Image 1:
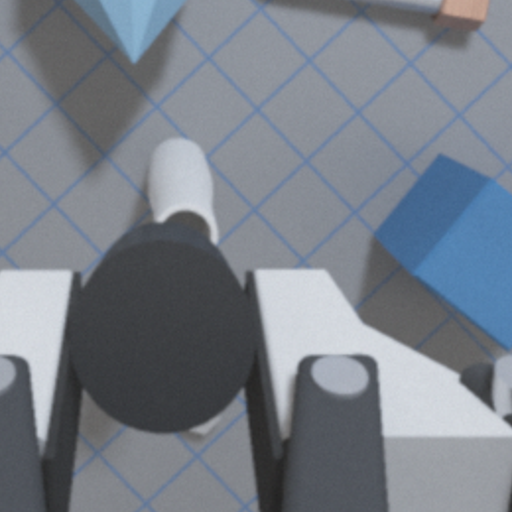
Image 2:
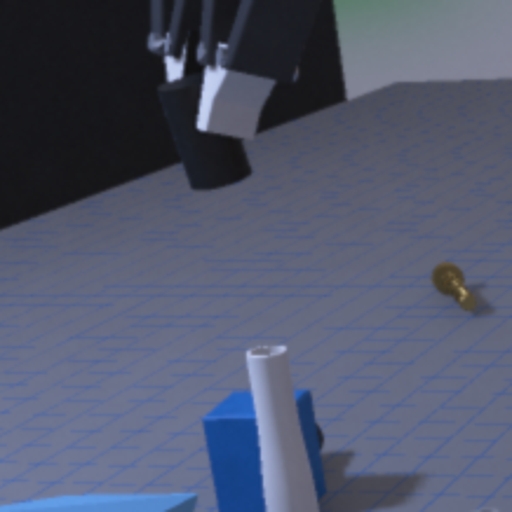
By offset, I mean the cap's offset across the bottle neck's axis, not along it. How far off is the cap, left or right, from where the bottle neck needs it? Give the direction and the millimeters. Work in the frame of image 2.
4.3 mm left

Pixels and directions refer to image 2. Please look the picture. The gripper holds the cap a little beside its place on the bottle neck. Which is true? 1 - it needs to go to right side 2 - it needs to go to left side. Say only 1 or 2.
1

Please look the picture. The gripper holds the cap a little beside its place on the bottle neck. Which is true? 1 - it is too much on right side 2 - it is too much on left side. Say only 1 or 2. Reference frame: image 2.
2

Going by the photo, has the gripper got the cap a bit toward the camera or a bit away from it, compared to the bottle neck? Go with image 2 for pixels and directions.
A bit toward the camera, 5.4 mm.

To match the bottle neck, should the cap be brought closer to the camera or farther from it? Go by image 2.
Farther

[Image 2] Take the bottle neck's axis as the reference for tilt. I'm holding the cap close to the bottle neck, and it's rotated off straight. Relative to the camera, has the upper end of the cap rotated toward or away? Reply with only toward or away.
toward

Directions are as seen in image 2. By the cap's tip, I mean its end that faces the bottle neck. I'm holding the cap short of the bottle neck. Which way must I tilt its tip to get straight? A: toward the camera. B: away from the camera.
A

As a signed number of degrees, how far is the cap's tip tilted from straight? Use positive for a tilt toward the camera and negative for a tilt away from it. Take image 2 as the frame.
-3°

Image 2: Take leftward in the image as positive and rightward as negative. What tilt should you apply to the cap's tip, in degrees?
9°

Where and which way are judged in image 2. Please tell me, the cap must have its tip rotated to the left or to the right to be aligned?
To the left.

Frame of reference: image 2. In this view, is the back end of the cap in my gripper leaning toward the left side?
Yes
